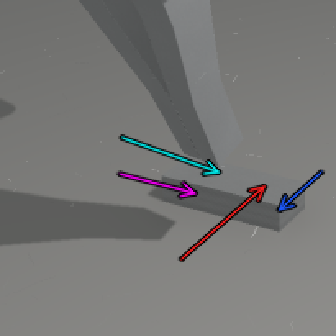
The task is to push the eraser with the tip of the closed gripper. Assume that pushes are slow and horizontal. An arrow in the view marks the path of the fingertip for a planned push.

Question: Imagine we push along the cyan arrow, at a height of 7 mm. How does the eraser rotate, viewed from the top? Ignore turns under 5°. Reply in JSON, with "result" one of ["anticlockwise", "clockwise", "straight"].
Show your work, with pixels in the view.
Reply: The push goes from (122, 137) to (218, 172).
In the view, it goes mostly right.
The center of mass is at (233, 191).
The push's line passes above the center of mass.
Pushing right, above the center of mass, turns it clockwise.
Answer: {"result": "clockwise"}
